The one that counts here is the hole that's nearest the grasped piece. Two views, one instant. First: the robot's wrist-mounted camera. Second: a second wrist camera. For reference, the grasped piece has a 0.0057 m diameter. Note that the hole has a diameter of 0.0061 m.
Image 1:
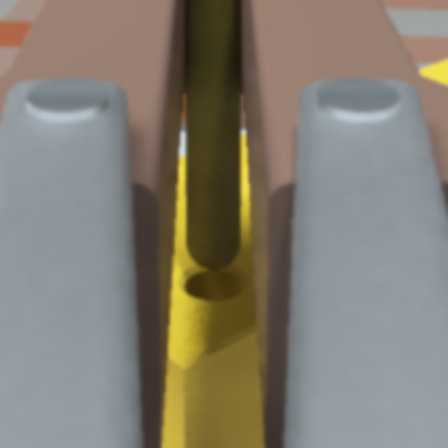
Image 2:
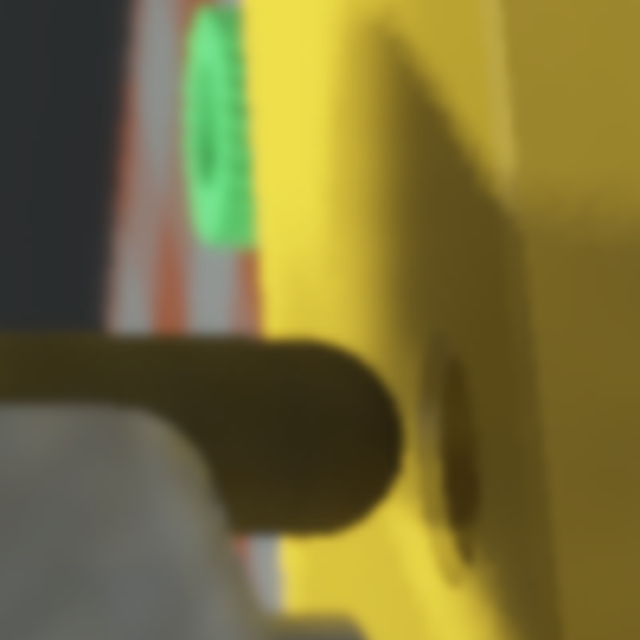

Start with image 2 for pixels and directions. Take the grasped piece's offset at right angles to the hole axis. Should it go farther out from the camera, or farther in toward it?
Farther in toward the camera, 1.0 mm.
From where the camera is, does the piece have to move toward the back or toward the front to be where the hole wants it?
front
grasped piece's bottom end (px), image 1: (213, 265)
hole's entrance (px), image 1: (213, 281)
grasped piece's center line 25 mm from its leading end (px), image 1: (213, 34)
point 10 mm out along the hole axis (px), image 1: (212, 188)
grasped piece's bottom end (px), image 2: (400, 437)
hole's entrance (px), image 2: (446, 460)
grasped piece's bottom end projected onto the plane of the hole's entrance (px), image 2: (437, 438)
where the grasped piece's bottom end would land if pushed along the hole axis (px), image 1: (213, 274)
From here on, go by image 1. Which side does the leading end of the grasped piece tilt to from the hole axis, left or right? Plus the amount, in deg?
left, 1°
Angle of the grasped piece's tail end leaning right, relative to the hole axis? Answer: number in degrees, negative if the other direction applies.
1
